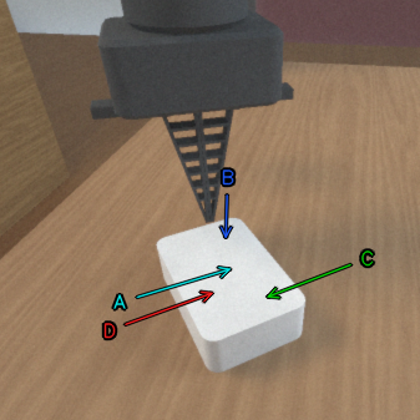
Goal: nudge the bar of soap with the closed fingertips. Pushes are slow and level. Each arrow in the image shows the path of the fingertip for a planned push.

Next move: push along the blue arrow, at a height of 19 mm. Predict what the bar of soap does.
It slides along with almost no turn.
